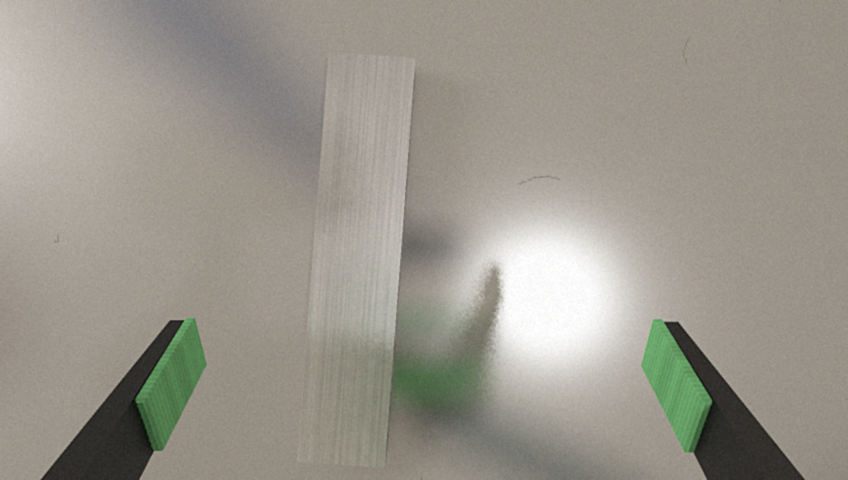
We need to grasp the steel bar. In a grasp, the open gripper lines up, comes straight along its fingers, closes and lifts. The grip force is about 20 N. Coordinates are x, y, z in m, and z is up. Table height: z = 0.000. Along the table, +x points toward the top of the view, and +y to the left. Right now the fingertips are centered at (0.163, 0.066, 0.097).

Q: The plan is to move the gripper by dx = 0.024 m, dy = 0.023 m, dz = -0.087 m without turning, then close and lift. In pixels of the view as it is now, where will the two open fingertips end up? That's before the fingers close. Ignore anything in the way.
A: (234, 240) and (495, 241)

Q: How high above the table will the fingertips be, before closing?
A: 0.010 m

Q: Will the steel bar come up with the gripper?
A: Yes

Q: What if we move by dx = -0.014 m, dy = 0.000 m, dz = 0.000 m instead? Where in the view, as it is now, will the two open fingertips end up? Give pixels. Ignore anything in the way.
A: (201, 400) and (646, 402)

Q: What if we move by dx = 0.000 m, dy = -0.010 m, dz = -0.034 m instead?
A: (282, 320) and (631, 321)

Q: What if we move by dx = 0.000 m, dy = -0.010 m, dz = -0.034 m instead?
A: (285, 320) and (634, 321)

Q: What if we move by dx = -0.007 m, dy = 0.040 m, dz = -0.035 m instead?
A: (111, 343) and (458, 344)
